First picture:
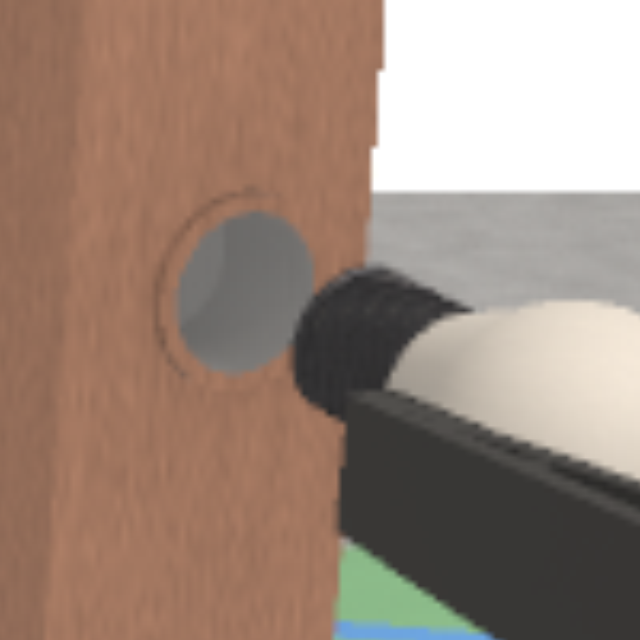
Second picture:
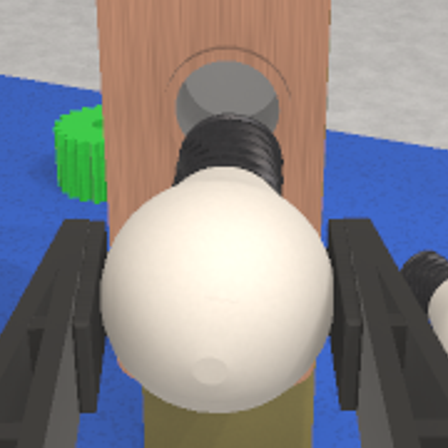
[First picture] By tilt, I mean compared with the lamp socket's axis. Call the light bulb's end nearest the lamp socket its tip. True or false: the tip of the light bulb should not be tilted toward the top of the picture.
True

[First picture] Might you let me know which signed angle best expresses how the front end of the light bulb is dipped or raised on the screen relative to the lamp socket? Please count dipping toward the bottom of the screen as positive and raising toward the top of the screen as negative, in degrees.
-5°

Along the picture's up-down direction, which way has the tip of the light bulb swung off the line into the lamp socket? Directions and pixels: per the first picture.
Upward

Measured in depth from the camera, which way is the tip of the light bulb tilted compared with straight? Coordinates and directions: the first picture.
Toward the camera

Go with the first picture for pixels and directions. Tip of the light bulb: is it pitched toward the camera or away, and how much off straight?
Toward, 2°

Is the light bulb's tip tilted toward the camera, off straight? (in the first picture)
Yes.

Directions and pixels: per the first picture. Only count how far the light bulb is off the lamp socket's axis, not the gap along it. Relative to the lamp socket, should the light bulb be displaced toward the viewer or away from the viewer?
Toward the viewer

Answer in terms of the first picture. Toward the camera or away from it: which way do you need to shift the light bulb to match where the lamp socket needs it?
Toward

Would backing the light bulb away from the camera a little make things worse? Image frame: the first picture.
Yes
